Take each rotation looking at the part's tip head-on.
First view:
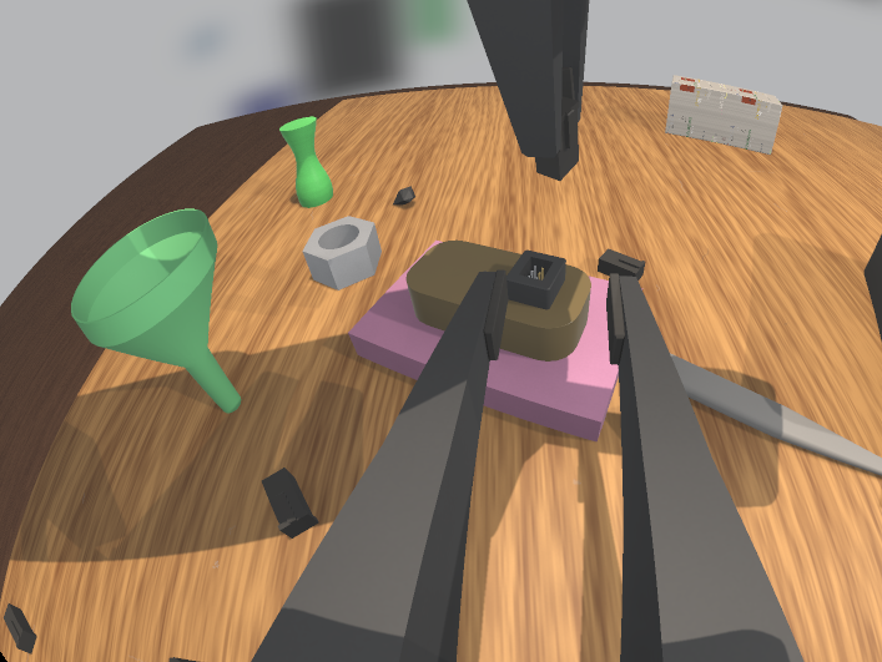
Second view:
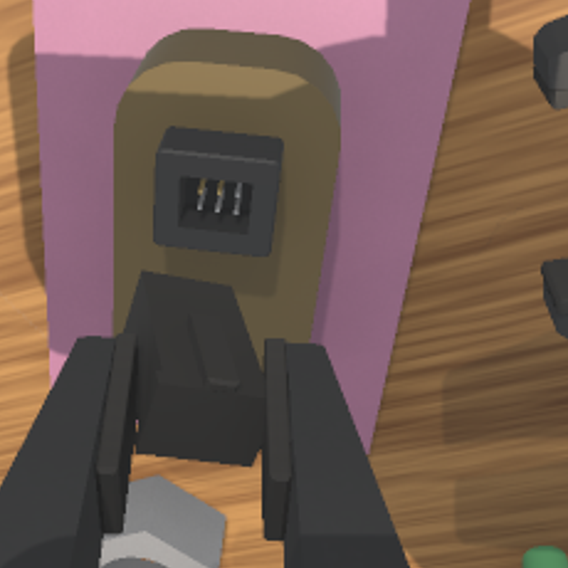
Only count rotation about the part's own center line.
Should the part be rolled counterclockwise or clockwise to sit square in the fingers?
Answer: Clockwise
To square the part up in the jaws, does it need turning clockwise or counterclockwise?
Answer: Clockwise
